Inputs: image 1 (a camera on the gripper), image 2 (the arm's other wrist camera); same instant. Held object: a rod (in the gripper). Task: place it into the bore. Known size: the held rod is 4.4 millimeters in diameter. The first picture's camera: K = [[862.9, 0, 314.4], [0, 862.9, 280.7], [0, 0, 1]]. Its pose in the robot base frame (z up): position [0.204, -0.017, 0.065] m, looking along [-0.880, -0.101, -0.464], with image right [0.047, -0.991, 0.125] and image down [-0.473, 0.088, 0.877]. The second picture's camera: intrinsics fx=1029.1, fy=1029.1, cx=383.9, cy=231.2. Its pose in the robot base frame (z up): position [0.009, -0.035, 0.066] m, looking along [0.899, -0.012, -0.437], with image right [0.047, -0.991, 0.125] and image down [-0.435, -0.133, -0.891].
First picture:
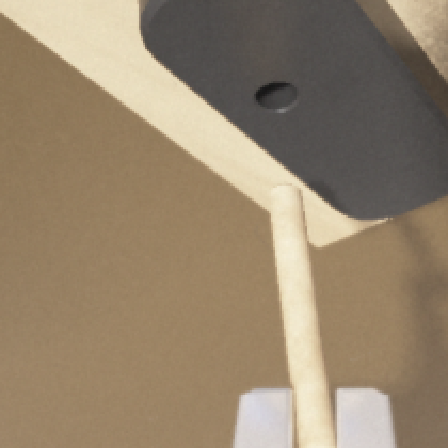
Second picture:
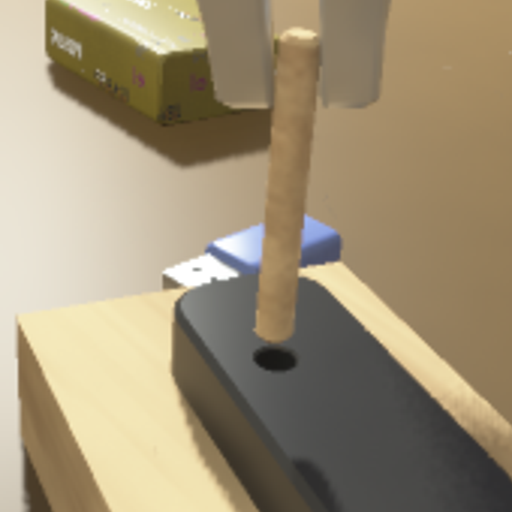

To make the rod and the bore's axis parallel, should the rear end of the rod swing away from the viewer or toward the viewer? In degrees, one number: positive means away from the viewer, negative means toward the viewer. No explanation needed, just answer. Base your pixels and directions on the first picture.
0

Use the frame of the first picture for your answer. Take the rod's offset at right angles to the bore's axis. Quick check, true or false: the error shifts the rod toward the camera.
False

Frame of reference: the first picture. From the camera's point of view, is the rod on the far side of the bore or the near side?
The far side

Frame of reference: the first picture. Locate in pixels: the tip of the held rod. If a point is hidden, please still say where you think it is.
(284, 189)

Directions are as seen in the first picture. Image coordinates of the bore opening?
(276, 98)

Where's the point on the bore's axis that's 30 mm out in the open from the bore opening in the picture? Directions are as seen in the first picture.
(305, 309)

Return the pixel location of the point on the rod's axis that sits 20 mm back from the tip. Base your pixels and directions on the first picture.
(302, 327)

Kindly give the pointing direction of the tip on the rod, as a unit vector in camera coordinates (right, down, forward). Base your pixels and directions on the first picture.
[-0.13, -0.88, 0.46]

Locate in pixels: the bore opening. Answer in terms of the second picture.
(276, 358)

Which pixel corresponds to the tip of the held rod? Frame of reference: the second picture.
(273, 336)

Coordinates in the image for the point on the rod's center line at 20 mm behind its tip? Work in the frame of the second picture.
(288, 179)

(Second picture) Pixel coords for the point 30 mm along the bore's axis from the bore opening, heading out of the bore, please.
(297, 138)

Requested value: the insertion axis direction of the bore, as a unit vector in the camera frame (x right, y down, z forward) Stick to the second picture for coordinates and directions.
[-0.13, 0.89, 0.44]

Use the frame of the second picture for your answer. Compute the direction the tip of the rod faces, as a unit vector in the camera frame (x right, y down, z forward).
[-0.13, 0.89, 0.44]

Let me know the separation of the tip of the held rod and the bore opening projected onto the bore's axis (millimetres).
8.4

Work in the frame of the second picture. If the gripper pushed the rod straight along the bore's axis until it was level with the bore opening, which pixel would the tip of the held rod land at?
(268, 395)

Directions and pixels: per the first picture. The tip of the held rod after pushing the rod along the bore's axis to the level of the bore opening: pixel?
(277, 137)
